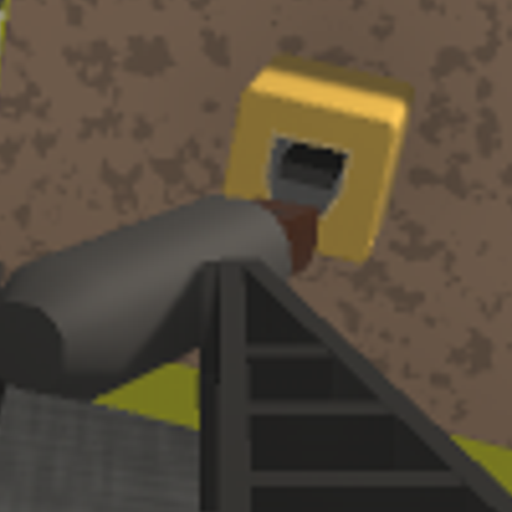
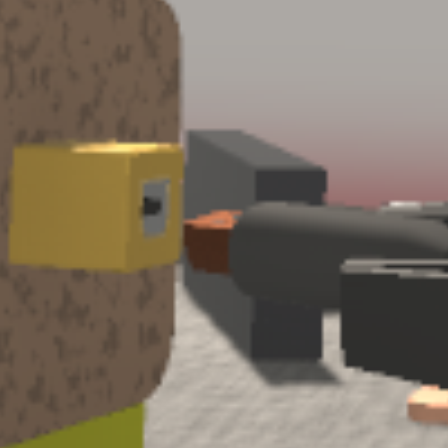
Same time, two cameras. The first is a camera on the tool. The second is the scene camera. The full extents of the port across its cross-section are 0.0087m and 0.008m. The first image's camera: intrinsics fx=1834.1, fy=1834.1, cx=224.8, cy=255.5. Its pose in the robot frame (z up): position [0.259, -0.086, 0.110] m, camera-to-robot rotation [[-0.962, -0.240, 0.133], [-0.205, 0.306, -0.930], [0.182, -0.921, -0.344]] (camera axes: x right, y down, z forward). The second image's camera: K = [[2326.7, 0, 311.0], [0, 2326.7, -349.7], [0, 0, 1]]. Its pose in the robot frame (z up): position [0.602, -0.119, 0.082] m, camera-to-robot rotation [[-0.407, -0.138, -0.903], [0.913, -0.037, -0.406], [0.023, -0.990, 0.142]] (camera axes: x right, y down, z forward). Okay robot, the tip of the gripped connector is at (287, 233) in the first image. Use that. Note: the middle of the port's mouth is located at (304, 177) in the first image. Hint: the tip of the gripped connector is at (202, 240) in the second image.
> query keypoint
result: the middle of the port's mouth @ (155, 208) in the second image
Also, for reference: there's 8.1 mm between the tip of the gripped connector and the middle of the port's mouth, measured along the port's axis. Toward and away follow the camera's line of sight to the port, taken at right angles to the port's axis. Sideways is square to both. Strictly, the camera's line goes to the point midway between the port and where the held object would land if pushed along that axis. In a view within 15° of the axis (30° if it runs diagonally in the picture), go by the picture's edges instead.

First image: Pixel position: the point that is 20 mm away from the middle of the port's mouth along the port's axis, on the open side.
(273, 227)
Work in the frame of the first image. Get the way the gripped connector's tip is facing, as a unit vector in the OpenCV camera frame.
[0.50, -0.22, 0.84]
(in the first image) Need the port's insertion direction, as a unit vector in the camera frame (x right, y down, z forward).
[0.21, -0.31, 0.93]
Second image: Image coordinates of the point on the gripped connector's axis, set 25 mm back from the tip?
(325, 257)
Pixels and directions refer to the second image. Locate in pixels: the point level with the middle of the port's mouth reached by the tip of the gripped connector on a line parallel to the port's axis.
(155, 237)
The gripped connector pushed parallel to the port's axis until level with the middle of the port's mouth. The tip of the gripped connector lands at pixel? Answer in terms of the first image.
(299, 212)
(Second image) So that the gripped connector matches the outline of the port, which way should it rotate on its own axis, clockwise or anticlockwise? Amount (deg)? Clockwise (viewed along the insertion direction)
clockwise, 10.5°
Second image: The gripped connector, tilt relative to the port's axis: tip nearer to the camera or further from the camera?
further
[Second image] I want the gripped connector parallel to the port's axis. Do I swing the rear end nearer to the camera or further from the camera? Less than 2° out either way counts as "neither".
further
